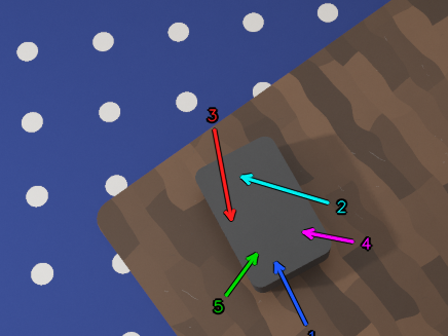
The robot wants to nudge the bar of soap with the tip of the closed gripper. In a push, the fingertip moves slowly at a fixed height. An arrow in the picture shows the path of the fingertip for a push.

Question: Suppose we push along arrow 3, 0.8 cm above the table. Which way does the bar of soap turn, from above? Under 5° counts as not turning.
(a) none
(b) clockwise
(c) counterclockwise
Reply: c
